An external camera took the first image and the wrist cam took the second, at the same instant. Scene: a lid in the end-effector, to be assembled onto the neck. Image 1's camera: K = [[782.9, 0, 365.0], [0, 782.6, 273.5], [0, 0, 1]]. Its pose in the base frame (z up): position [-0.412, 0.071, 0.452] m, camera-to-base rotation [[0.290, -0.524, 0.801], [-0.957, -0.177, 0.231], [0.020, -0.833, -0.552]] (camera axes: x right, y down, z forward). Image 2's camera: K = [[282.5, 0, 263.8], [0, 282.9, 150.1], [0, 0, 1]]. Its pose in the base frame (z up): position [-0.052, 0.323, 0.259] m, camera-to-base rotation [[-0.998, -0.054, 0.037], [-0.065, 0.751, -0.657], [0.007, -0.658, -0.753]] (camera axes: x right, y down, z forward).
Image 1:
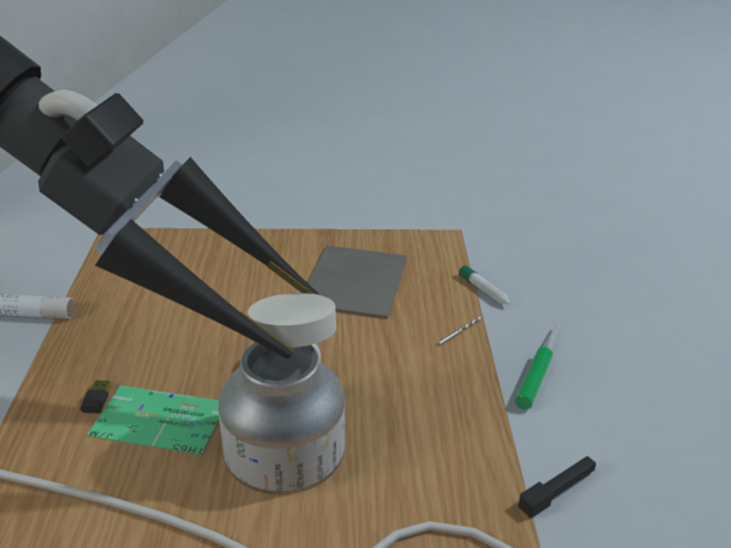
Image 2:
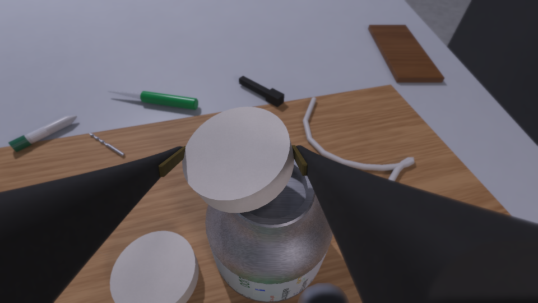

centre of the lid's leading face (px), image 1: (293, 330)
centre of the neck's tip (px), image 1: (279, 359)
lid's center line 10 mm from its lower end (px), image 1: (292, 315)
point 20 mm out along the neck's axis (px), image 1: (278, 334)
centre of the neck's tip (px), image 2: (270, 185)
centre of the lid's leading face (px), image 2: (243, 164)
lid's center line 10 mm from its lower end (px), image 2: (237, 154)
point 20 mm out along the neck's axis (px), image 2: (271, 163)
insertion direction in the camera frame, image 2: [-0.01, 0.66, 0.75]
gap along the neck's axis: 13.2 mm
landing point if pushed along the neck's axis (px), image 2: (244, 178)
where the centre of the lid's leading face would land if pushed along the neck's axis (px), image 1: (293, 345)

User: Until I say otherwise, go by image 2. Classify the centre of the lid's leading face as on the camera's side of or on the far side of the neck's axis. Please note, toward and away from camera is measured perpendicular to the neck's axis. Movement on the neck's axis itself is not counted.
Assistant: far side

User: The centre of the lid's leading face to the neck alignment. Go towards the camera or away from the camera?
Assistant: towards

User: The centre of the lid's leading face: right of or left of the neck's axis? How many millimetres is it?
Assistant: 15.3 mm left

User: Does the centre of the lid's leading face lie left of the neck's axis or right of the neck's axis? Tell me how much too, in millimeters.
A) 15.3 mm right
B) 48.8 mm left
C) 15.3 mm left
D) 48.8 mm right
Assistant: C

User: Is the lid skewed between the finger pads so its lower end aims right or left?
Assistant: right

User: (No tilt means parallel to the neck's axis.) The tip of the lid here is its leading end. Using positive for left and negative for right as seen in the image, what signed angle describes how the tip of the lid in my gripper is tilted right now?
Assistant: -14°

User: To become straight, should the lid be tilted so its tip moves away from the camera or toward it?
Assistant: It should be tilted so its tip moves toward the camera.
